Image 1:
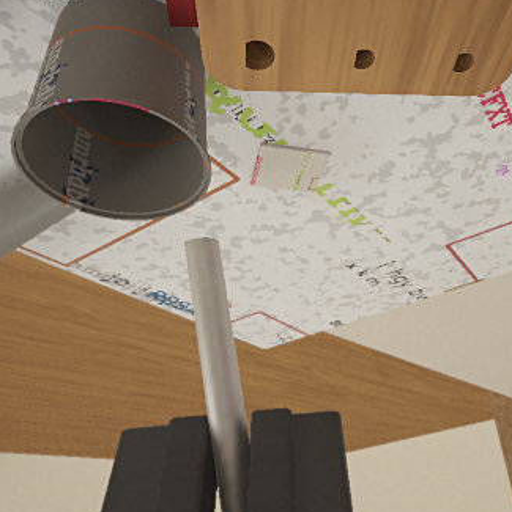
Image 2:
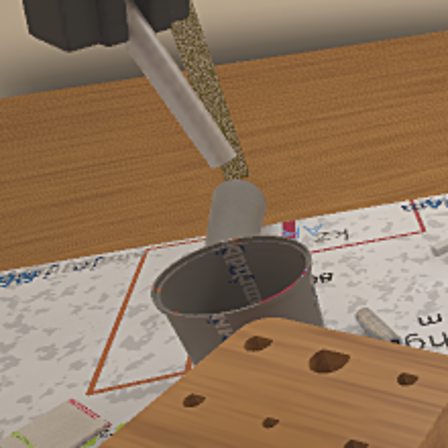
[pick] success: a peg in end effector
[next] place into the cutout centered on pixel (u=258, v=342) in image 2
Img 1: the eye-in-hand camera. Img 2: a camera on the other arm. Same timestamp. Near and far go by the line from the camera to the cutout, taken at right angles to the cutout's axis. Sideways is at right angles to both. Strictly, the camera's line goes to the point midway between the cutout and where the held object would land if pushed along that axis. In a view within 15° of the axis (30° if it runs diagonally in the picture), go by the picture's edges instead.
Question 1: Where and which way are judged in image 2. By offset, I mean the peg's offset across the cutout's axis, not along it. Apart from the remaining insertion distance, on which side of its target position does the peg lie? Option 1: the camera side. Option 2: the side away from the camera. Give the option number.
2
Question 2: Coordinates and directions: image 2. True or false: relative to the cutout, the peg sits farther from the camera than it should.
True
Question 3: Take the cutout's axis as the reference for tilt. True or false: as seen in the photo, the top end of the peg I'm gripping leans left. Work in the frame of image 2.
True
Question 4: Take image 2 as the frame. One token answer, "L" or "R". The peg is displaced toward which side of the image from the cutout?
R
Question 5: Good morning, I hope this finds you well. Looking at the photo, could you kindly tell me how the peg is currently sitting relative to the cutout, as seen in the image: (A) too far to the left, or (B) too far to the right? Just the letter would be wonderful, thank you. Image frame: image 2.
B
